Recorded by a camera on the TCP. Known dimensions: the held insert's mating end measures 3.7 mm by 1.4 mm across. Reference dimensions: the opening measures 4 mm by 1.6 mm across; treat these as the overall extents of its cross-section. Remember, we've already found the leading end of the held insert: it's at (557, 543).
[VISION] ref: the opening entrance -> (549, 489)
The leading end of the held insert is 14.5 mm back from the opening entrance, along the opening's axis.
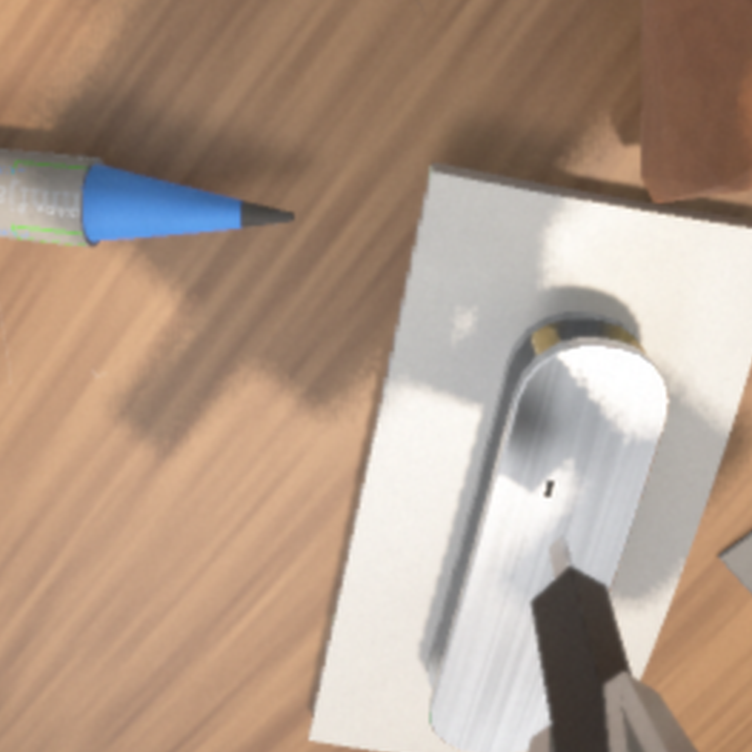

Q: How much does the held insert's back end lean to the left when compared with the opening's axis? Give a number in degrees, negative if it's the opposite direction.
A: 2
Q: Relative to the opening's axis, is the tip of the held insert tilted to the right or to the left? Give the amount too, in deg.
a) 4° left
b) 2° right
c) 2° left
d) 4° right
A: b
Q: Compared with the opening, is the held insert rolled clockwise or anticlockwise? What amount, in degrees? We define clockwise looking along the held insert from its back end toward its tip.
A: Hard to tell from this view: somewhere between 41° clockwise and 1° clockwise. I'd look again from closer, or from another side.
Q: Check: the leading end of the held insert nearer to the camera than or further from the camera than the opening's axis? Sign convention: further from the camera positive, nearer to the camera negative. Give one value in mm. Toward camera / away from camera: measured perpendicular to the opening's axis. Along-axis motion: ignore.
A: 2
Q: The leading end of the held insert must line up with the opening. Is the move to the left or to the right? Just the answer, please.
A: Right
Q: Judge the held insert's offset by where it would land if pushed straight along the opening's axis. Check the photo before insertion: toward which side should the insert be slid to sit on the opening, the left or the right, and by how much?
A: The right, 1 mm
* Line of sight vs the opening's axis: 31°
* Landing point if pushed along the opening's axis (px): (545, 501)
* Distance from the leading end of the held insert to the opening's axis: 3 mm
